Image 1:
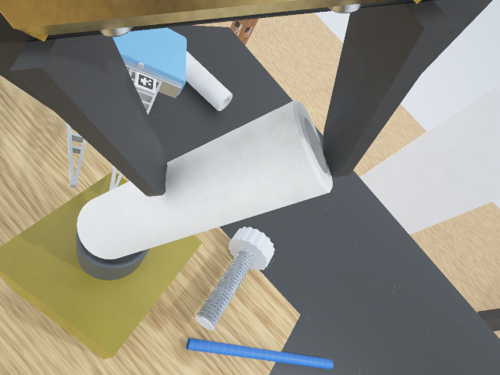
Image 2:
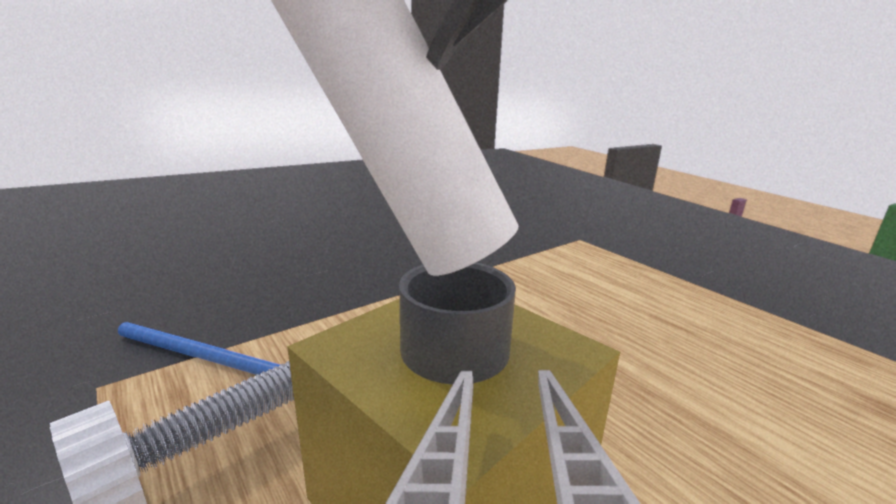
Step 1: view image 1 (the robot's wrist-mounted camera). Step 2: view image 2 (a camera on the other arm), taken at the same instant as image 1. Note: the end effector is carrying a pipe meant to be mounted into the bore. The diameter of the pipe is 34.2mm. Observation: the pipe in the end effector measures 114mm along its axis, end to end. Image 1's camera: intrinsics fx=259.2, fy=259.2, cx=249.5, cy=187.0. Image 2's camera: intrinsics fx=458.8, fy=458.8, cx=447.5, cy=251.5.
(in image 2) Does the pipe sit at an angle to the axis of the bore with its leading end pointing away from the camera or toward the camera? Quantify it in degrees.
toward, 5 deg
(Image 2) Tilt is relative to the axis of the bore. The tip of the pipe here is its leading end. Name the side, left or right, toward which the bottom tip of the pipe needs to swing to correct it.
left
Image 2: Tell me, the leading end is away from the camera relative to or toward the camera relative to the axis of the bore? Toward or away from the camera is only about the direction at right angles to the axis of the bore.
away
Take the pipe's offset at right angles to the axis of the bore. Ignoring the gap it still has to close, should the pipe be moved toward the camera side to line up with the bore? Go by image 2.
Yes
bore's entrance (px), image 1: (117,233)
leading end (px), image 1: (110,226)
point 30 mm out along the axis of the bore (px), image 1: (123,211)
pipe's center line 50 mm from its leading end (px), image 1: (179,199)
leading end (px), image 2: (472,247)
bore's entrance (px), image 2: (457,284)
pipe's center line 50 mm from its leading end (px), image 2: (398,111)
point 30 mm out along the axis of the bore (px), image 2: (460,200)
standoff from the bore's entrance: 13 mm
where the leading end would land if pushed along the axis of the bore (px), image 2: (470,282)
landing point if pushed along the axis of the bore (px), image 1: (108,235)
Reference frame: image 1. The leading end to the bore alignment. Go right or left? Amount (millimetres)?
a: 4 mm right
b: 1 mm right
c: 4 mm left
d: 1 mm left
a
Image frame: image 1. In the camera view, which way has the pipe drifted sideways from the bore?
To the left
